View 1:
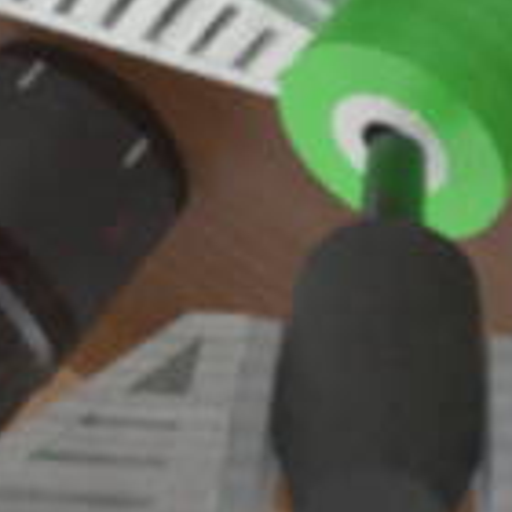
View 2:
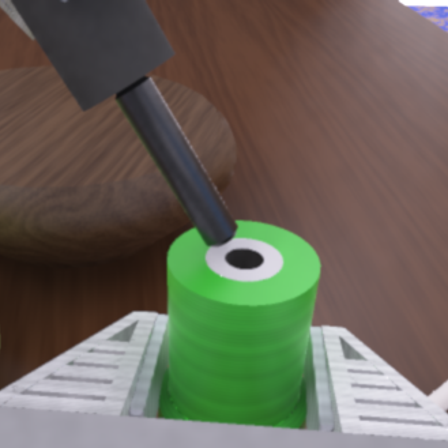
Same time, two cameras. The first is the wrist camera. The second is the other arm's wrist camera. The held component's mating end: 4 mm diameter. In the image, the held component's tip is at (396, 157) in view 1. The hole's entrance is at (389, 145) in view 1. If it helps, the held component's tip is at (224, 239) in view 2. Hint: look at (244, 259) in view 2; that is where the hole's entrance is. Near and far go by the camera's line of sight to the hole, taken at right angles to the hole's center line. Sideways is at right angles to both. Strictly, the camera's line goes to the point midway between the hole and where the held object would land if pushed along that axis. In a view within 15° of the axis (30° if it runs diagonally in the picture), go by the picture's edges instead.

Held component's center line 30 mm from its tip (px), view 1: (379, 426)
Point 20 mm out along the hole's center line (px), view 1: (229, 370)
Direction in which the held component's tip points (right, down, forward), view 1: [0.03, -0.55, 0.83]
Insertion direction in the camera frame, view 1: [0.47, -0.74, 0.49]
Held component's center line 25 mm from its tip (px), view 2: (84, 10)
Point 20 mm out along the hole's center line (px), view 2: (259, 67)
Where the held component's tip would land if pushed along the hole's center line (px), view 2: (223, 255)
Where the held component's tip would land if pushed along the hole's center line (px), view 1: (411, 136)

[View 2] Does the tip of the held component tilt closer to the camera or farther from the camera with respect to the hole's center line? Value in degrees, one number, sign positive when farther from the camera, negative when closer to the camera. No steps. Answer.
-9.6

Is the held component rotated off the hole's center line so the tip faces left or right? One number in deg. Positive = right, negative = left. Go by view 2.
33.1
